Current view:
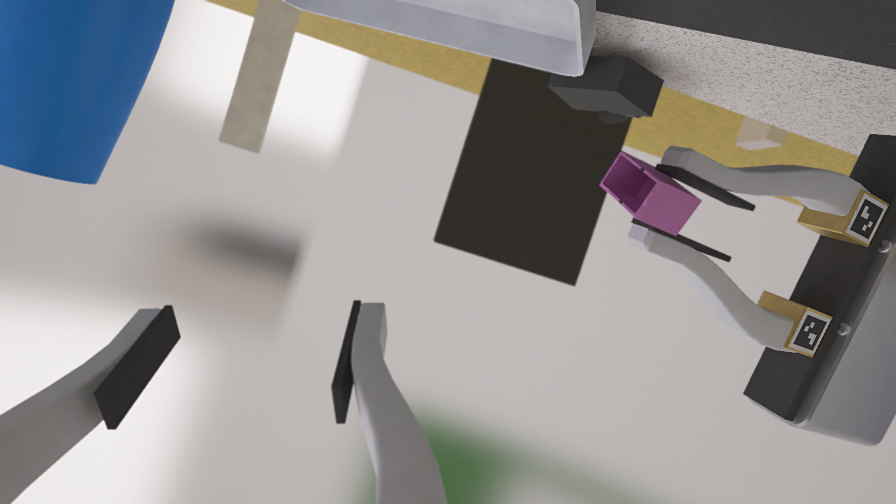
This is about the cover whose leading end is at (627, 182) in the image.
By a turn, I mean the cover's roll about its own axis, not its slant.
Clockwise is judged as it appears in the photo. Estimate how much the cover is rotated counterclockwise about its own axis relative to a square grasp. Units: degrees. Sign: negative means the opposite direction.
-17

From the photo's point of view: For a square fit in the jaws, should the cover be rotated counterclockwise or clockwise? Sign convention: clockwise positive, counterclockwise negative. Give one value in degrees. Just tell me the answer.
-17

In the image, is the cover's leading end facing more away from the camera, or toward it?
toward

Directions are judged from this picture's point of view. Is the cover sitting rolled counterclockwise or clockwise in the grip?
clockwise

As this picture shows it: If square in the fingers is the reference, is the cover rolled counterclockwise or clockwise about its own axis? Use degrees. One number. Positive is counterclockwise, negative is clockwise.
-17
